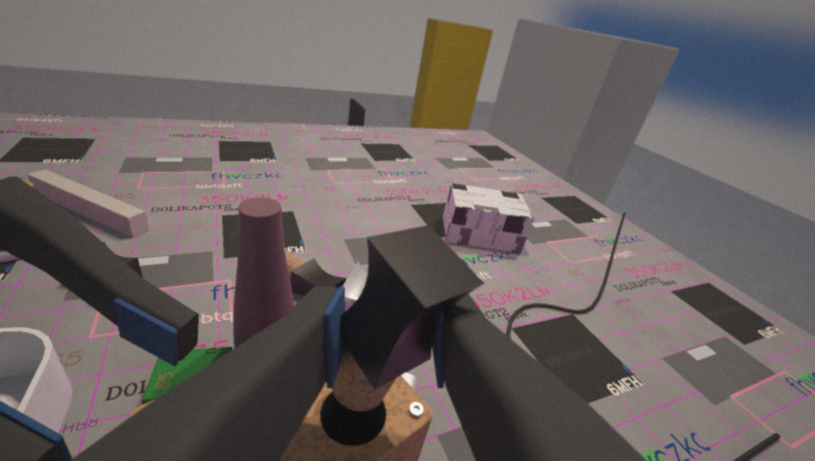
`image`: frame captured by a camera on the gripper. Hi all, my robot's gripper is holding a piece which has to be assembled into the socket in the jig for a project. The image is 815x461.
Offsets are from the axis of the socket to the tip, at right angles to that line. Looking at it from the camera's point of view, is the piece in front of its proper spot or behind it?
behind
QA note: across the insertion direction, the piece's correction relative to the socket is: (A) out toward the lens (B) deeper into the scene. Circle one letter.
A
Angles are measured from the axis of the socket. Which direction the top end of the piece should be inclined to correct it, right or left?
It should be inclined to the left.
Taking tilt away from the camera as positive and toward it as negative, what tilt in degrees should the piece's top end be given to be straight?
+4.0°
